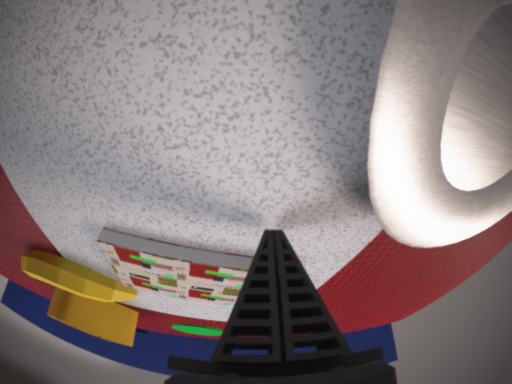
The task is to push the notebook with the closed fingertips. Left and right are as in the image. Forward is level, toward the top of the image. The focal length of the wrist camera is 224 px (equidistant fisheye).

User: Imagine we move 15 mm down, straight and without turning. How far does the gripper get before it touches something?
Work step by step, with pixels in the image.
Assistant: Path of the gripper's tip: (272, 234) to (271, 212)
Height above the table: 6 mm to -10 mm
After 7 mm, a finger hits the table at (274, 219).
Answer: About 7 mm

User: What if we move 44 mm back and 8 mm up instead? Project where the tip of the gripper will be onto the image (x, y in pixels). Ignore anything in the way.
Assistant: (269, 280)

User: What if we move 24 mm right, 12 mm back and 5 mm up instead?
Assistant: (314, 252)

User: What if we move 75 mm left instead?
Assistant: (139, 231)

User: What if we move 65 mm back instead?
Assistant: (267, 281)
